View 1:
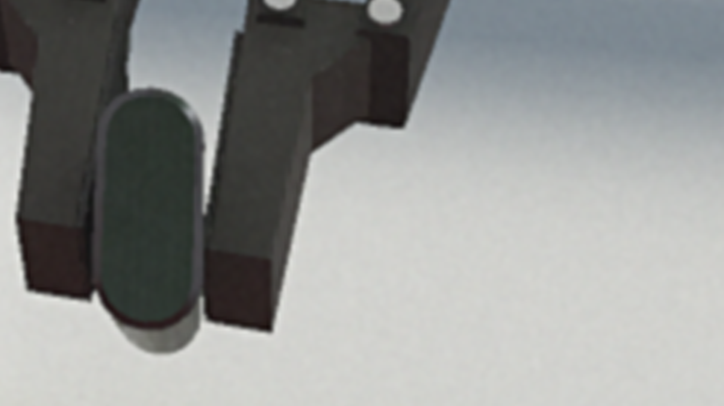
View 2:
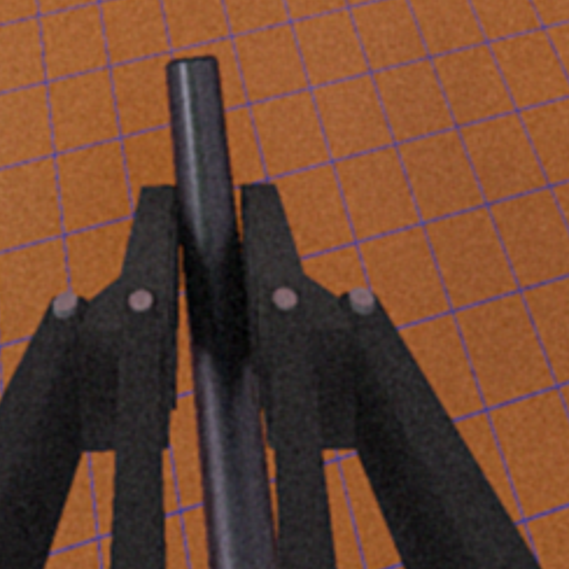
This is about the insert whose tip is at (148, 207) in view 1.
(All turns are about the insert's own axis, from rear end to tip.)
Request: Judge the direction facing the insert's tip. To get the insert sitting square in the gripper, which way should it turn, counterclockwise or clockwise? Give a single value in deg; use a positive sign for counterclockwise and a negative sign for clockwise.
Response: -5
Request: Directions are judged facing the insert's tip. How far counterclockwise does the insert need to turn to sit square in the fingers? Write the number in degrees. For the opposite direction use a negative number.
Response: -5
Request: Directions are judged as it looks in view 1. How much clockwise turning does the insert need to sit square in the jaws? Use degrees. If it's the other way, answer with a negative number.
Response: 5
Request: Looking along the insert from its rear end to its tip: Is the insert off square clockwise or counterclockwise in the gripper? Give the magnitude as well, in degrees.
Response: 5° clockwise
